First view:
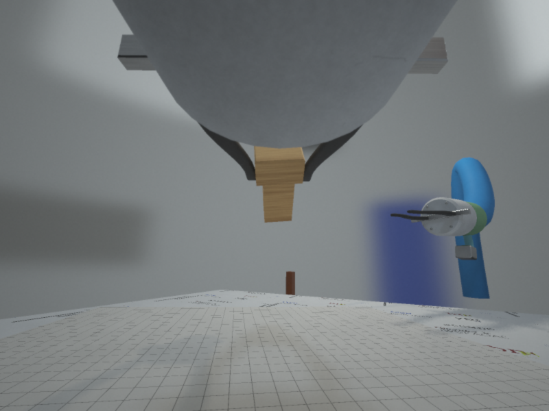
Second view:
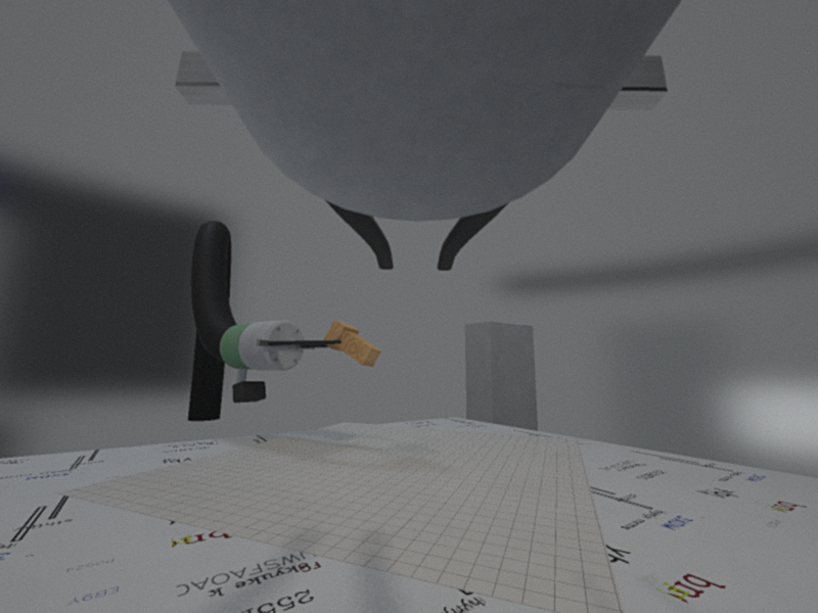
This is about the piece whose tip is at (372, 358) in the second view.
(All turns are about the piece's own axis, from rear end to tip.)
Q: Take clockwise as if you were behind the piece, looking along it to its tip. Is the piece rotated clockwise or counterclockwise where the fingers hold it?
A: Counterclockwise
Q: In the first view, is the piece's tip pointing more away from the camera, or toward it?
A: Away
